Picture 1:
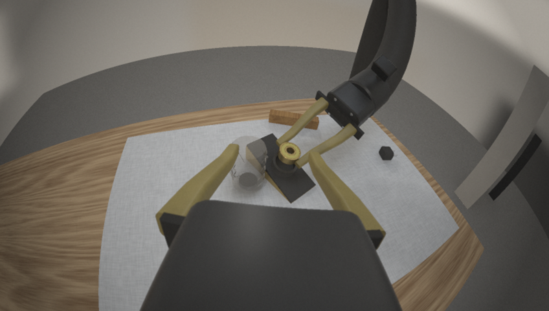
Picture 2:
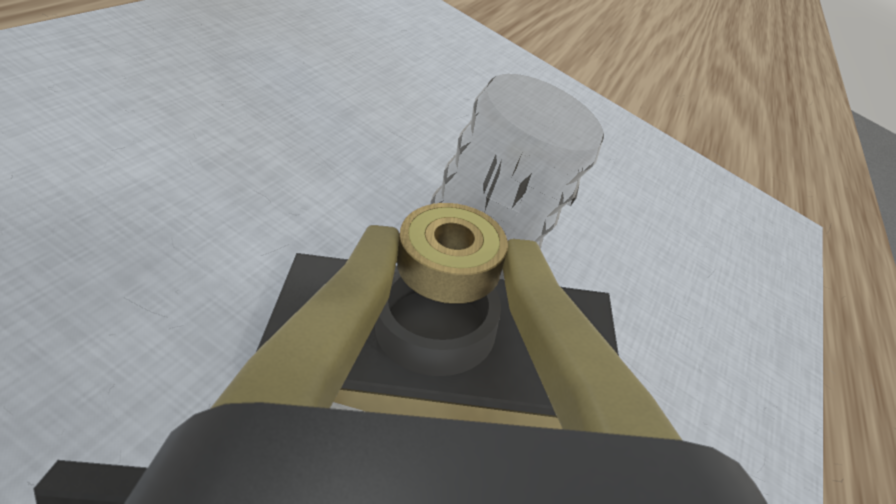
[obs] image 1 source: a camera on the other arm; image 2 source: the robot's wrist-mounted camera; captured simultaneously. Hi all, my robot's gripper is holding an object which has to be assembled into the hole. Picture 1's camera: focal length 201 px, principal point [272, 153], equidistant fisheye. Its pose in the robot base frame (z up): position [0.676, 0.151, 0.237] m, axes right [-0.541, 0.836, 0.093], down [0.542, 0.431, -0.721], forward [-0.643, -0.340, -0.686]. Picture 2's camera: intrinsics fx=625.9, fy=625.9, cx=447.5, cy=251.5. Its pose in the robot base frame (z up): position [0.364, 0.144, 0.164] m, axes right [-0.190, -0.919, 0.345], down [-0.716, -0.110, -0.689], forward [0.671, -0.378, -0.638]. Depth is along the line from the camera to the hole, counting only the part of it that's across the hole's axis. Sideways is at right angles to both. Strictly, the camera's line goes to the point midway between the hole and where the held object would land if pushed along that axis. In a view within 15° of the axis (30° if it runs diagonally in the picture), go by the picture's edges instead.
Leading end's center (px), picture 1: [288, 155]
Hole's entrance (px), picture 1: [285, 161]
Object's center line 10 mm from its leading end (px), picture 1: [290, 151]
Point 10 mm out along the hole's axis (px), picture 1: [287, 158]
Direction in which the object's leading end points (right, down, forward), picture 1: [-0.23, 0.59, 0.78]
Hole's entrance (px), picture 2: [438, 300]
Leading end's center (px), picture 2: [448, 264]
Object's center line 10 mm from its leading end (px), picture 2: [453, 239]
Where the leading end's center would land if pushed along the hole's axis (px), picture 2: [444, 300]
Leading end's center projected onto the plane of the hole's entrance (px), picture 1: [284, 161]
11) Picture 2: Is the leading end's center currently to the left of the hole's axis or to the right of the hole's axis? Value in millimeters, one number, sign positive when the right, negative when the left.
1.7
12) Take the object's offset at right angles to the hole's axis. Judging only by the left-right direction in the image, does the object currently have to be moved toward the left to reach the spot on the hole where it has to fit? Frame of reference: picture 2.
Yes
